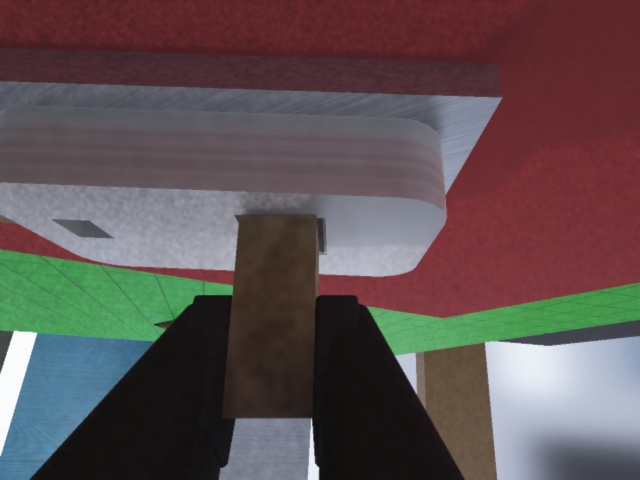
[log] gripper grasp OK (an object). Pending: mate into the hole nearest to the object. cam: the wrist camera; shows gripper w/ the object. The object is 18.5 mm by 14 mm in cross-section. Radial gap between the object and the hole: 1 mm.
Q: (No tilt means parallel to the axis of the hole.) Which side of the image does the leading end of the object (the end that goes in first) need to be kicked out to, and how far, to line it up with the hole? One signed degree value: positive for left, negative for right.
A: -3°
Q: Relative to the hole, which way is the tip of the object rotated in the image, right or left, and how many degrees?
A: Left, 3 degrees
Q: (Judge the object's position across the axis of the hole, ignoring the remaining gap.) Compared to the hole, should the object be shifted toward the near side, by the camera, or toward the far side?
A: Toward the far side, 3.7 mm.
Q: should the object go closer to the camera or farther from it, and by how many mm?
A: farther from the camera, 3.7 mm
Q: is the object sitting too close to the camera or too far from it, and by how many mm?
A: too close to the camera, 3.7 mm
